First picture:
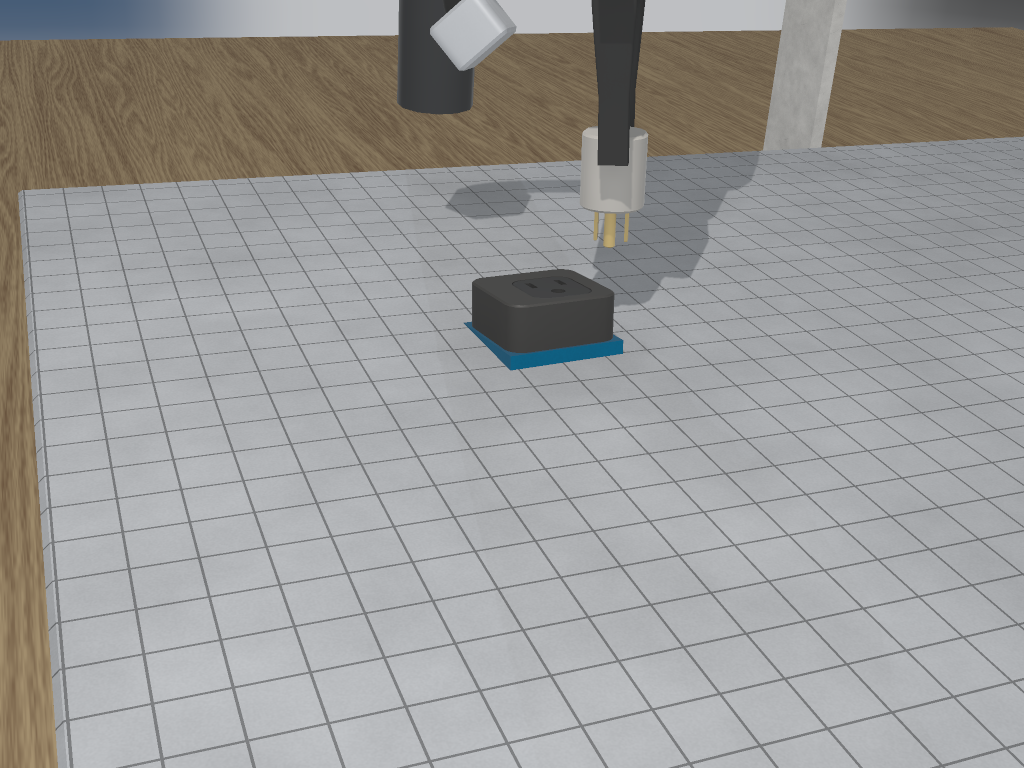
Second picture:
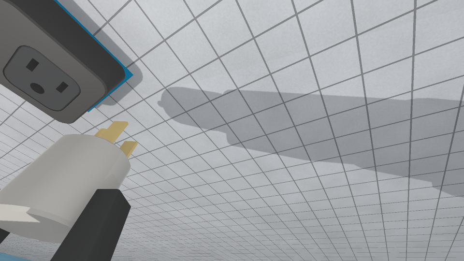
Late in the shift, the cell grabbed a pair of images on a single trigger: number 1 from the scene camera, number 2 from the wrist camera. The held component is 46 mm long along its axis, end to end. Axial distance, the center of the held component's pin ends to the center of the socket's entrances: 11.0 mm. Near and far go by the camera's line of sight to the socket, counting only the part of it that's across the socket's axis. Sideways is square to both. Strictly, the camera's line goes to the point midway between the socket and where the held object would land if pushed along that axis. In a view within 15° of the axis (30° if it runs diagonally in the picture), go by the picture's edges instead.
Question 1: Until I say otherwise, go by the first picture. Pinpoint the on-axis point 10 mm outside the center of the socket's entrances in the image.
(552, 262)
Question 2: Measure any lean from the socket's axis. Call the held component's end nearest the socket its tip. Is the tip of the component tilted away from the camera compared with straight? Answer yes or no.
yes
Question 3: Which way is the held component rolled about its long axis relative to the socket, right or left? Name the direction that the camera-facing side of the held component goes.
left
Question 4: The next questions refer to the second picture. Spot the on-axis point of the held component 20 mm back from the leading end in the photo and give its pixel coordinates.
(90, 163)
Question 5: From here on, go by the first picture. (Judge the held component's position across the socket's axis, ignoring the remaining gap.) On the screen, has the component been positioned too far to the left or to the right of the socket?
It has been positioned too far to the right.
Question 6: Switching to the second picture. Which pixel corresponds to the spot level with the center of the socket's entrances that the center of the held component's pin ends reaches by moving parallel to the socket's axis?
(127, 118)
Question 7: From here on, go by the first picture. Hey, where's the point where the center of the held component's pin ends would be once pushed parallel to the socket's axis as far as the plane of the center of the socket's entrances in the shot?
(609, 268)
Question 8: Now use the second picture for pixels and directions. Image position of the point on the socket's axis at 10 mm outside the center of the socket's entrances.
(23, 92)
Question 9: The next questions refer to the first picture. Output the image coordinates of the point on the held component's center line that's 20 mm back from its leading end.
(612, 195)
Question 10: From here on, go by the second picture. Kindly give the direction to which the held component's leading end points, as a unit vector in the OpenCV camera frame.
[0.07, -0.66, 0.75]
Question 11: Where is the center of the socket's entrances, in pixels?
(42, 82)
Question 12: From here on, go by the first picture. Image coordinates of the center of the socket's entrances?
(551, 287)
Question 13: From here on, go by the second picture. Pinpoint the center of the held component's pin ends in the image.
(117, 131)
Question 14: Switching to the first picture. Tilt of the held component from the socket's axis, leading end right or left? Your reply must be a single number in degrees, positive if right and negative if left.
-1
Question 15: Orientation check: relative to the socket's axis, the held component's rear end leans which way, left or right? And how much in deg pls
1° right
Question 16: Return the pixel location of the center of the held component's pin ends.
(609, 242)
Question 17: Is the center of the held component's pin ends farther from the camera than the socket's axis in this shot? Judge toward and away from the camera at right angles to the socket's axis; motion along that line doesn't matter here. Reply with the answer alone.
yes
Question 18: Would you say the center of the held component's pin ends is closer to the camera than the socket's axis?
no
